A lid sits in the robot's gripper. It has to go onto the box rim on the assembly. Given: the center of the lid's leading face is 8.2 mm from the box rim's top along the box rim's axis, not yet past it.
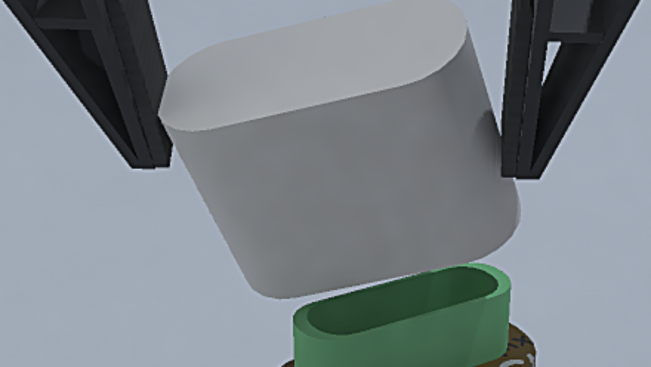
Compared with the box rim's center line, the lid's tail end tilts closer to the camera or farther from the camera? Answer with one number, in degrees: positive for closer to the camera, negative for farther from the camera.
17.7
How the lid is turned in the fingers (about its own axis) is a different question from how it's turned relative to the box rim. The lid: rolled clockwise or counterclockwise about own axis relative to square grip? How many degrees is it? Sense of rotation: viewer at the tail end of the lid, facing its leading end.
counterclockwise, 2.6°
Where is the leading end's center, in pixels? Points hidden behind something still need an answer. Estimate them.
(380, 236)
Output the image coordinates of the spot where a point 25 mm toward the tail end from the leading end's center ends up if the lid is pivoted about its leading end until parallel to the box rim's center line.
(381, 52)
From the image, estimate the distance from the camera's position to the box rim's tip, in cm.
17.5 cm
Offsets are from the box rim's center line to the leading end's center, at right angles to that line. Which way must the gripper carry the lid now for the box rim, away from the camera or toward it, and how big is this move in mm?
Toward the camera, 2.0 mm.
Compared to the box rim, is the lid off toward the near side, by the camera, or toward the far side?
Toward the far side, 2.0 mm.
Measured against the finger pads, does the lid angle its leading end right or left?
right
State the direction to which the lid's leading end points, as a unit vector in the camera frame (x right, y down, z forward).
[0.26, 0.67, 0.70]
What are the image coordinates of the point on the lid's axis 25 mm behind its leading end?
(319, 89)
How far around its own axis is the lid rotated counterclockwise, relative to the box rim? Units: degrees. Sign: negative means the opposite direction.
-32.9
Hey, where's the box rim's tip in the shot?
(404, 299)
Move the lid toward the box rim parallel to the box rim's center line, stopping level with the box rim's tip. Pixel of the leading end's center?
(380, 291)
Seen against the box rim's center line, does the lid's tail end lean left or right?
left
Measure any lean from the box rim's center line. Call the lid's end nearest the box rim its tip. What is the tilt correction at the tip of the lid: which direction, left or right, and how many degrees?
Left, 16.6°
